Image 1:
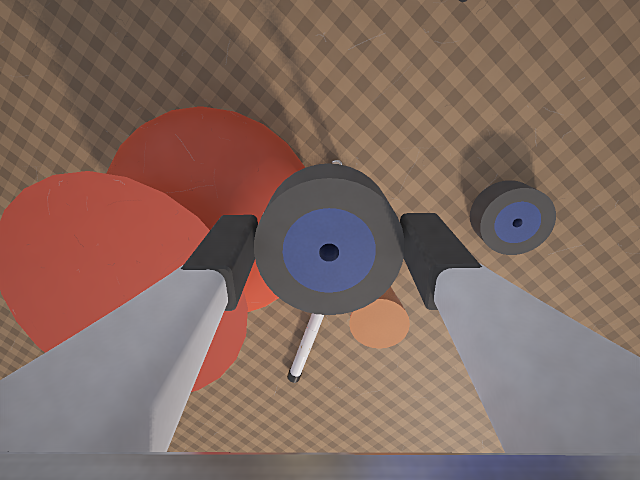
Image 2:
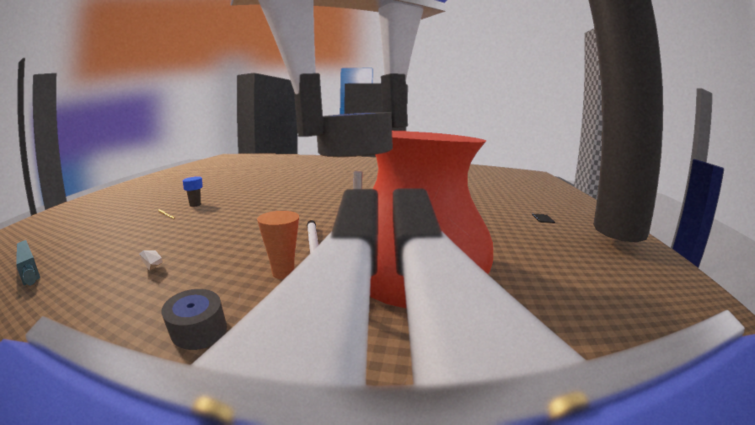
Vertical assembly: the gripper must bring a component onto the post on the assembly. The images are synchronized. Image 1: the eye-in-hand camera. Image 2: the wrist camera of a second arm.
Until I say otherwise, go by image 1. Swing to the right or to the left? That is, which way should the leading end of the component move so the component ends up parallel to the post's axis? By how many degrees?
4° right

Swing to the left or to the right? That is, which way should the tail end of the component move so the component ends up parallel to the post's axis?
left

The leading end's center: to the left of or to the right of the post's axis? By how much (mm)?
2 mm right

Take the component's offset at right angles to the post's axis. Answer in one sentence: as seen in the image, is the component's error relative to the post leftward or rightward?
Its error is rightward.
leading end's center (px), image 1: (328, 226)
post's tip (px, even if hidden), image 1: (325, 214)
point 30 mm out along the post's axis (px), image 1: (316, 250)
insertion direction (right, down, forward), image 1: [0.09, -0.38, 0.92]
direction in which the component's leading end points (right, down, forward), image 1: [0.01, -0.39, 0.92]
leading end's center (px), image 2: (355, 151)
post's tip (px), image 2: (357, 172)
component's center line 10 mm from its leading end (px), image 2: (354, 131)
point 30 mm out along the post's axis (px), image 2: (359, 113)
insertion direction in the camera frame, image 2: [-0.03, 0.95, 0.31]
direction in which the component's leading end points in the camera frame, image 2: [0.04, 0.94, 0.34]
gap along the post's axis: 11 mm
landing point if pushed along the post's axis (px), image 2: (355, 172)
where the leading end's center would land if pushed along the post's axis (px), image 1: (330, 214)

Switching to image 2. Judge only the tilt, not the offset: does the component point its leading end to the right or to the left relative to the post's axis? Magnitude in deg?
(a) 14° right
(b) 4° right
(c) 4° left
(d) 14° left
b

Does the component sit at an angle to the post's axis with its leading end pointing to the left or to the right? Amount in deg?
4° right
